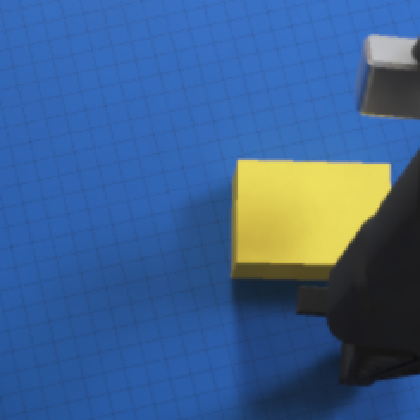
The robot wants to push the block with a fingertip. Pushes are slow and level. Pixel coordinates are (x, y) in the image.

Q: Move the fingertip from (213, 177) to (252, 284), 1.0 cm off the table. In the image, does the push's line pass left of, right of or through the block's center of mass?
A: Left of it

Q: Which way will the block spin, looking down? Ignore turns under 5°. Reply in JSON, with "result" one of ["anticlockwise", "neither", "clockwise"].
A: {"result": "anticlockwise"}
